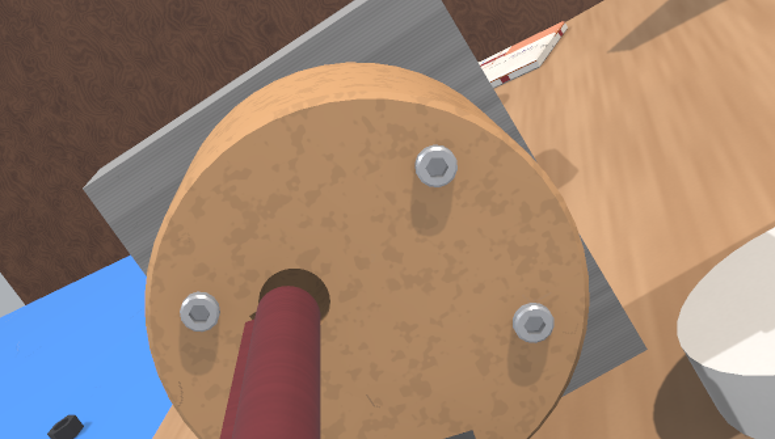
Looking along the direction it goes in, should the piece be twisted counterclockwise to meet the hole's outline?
Yes.

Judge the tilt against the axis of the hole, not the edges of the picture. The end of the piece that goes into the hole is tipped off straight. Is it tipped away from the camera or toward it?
away

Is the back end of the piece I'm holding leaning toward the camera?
Yes.

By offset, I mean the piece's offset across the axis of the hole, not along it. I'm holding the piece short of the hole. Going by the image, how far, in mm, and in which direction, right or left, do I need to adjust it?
0.8 mm, right
